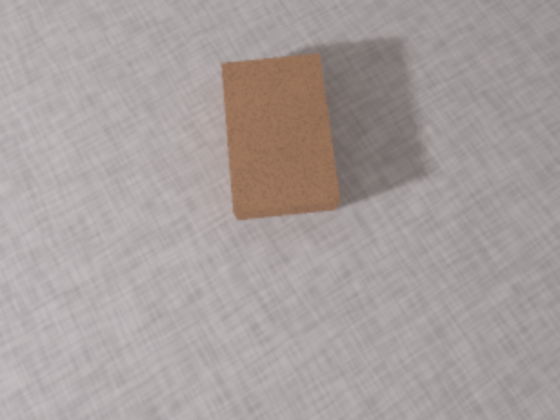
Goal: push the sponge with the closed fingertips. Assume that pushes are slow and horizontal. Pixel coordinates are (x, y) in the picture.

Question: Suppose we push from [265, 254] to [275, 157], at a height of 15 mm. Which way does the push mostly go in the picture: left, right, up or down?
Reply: up

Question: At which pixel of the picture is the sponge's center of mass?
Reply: [278, 136]

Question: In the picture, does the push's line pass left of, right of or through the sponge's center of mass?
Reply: Through it

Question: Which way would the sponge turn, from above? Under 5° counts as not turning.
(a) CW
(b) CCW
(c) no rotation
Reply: c
